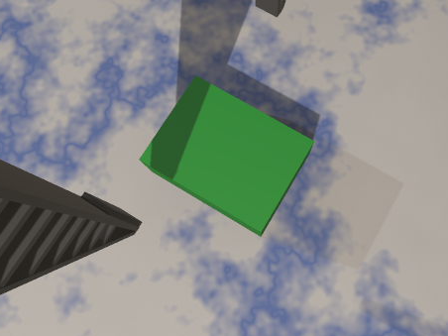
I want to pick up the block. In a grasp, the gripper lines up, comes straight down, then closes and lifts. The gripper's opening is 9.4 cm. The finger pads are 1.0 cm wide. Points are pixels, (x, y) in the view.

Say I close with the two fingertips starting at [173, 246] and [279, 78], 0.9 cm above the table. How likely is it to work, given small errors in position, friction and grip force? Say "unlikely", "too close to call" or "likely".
likely
